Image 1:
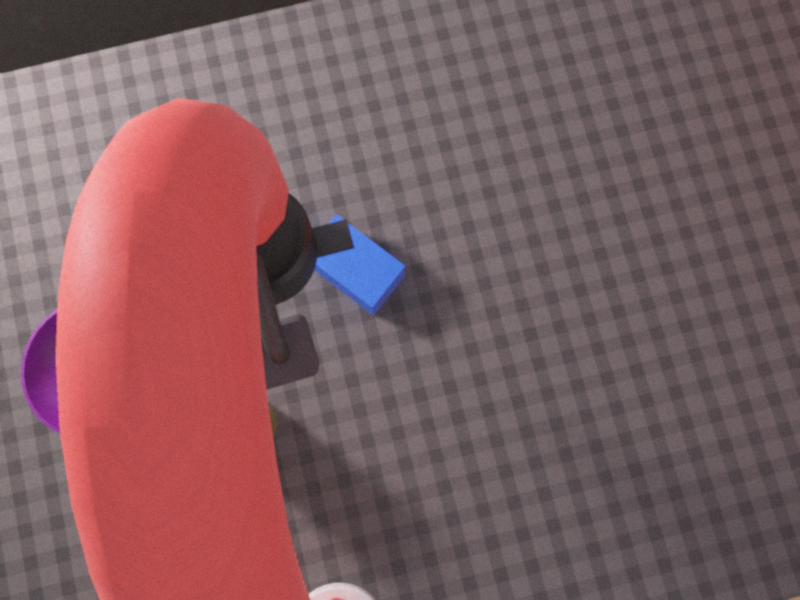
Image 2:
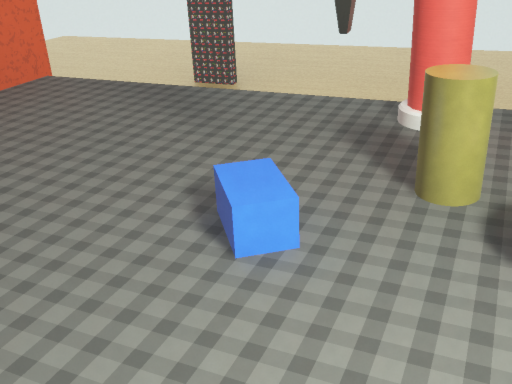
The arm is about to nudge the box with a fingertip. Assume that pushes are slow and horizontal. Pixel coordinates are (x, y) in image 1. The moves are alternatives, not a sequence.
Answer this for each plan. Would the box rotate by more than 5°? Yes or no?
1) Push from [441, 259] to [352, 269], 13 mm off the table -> Yes
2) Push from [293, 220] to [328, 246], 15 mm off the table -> No
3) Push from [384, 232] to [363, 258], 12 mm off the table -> No
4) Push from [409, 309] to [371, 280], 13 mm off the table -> No
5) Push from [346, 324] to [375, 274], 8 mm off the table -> Yes
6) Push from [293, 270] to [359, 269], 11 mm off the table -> Yes
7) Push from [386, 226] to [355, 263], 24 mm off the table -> No
